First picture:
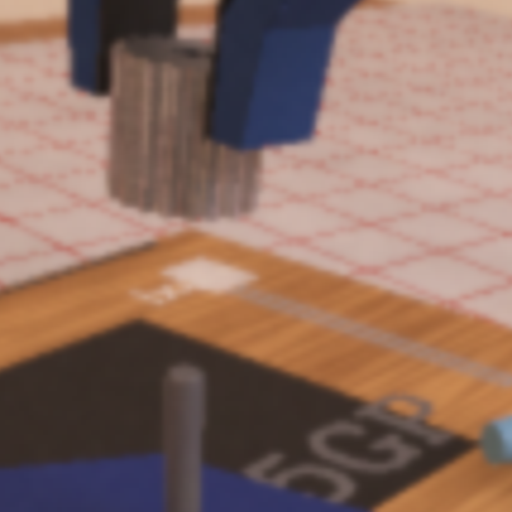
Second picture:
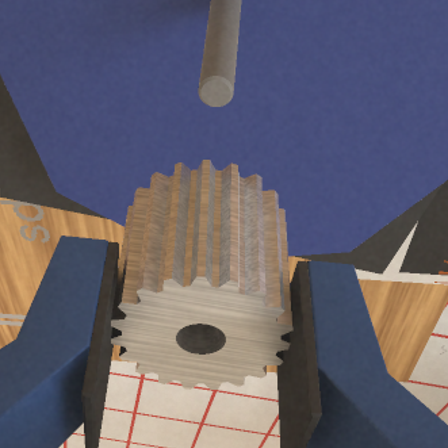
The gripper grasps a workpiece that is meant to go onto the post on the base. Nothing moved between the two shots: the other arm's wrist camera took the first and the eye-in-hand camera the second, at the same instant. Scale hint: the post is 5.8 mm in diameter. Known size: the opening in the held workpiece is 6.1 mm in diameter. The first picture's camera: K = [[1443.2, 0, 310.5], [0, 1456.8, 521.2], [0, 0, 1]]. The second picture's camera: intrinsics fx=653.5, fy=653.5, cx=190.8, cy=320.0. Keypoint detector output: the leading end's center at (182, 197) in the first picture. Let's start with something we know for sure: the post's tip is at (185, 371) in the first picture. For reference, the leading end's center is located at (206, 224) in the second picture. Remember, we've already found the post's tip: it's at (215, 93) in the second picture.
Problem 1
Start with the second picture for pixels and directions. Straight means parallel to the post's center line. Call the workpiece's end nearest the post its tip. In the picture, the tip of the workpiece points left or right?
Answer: left

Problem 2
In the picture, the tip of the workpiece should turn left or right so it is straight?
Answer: right

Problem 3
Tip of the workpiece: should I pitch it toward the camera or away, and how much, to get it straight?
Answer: Toward, 3°

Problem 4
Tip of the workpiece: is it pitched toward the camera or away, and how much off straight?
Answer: Away, 3°

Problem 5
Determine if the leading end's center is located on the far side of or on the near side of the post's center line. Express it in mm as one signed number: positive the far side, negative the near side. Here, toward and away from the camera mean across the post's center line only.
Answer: 2.0

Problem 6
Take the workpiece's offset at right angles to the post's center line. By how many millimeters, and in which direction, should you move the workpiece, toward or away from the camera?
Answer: 2.0 mm toward the camera
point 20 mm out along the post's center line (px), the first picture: (187, 247)
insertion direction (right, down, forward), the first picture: [-0.06, 0.87, 0.48]
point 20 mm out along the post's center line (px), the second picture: (206, 175)
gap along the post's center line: 28.0 mm
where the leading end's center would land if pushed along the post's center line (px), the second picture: (218, 104)
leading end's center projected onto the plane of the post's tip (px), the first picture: (178, 376)

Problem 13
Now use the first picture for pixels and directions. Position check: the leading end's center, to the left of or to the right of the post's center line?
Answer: left

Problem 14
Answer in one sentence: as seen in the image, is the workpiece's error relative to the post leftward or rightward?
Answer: Its error is leftward.

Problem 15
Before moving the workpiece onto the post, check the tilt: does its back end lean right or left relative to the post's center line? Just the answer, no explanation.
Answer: right

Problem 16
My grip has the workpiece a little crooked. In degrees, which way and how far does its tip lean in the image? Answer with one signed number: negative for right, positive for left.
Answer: 4°
